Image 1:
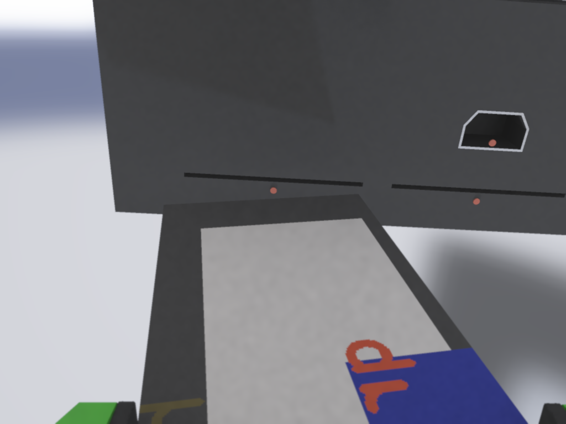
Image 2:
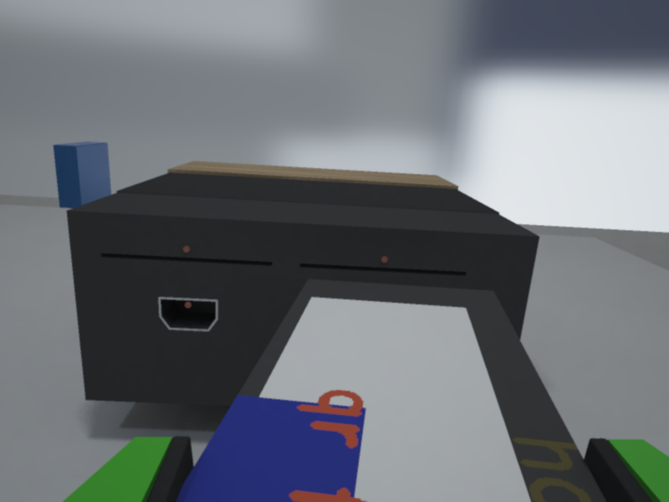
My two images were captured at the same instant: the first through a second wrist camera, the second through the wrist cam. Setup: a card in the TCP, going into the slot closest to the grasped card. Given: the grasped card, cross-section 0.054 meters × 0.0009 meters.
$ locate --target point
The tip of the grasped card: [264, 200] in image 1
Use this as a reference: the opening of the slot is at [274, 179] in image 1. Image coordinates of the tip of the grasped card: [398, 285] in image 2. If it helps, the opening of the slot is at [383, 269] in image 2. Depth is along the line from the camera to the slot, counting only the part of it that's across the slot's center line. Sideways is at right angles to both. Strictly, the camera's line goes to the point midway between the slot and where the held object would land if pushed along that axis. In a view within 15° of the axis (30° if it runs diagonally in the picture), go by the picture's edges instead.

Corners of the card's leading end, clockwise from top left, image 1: [169, 204], [353, 193], [353, 196], [169, 207]
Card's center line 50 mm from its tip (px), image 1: [300, 317]
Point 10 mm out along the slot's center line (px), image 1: [273, 193]
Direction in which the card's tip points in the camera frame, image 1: [-0.17, -0.45, 0.88]
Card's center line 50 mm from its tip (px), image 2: [395, 374]
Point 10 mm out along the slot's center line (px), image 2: [387, 280]
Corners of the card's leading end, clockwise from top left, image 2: [312, 279], [488, 290], [488, 293], [312, 281]
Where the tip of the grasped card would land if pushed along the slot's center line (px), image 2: [391, 270]
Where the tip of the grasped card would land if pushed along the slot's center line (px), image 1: [265, 179]
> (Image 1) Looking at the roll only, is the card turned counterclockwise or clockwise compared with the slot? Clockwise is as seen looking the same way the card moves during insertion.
Counterclockwise
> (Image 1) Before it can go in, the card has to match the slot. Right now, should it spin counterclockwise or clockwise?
clockwise
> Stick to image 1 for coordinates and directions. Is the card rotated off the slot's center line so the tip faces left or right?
Left
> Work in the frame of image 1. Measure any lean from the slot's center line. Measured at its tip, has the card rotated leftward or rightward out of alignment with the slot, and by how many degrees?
Leftward, 9°
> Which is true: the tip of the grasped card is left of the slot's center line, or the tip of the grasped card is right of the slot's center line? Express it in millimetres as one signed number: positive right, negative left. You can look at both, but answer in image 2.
2.3
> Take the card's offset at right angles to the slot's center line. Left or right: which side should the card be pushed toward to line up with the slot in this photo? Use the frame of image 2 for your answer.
left
